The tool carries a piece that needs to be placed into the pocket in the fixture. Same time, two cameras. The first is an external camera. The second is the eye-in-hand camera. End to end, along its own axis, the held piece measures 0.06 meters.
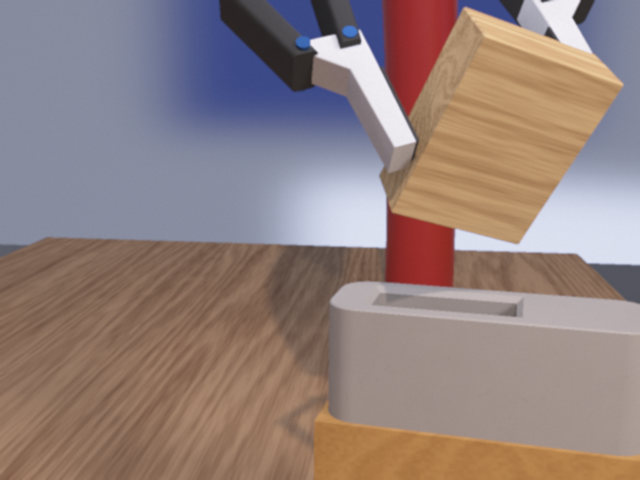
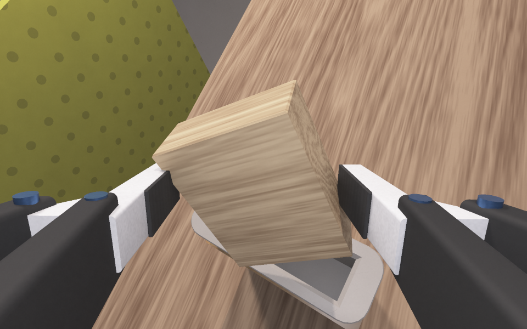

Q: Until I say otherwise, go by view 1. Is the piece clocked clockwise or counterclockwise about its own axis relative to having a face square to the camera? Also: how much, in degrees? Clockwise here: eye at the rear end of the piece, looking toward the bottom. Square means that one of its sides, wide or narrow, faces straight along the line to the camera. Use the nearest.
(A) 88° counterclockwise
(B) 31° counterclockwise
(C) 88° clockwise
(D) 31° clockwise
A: B
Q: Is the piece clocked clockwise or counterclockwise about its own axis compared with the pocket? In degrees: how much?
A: 28° counterclockwise
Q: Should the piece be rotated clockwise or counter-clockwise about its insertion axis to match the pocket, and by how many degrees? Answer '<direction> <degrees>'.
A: clockwise 28
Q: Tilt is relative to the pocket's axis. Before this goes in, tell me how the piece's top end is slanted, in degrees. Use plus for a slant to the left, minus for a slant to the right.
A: -24°
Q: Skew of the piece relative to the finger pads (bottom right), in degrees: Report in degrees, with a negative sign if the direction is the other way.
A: -26
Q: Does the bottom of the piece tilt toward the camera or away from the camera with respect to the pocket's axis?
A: Away
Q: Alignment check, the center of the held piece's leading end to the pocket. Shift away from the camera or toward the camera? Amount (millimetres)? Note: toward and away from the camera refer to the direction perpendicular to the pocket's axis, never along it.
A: 0 mm
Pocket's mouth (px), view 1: [444, 300]
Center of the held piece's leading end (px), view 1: [448, 211]
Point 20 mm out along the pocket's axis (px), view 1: [446, 241]
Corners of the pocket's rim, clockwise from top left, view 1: [380, 287], [517, 297], [516, 315], [368, 303]
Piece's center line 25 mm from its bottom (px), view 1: [484, 147]
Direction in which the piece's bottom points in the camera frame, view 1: [-0.37, 0.77, 0.53]
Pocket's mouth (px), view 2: [301, 254]
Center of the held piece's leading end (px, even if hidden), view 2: [294, 241]
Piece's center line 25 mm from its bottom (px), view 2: [269, 198]
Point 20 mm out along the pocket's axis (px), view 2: [297, 246]
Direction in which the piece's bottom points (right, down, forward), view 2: [0.43, 0.75, 0.50]
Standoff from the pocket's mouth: 30 mm
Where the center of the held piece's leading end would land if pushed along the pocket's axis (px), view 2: [301, 254]
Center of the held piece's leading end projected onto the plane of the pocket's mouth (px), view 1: [444, 300]
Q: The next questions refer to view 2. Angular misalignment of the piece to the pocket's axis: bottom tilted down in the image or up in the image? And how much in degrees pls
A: 27° down
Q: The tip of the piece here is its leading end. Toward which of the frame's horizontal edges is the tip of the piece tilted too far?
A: Toward the bottom edge
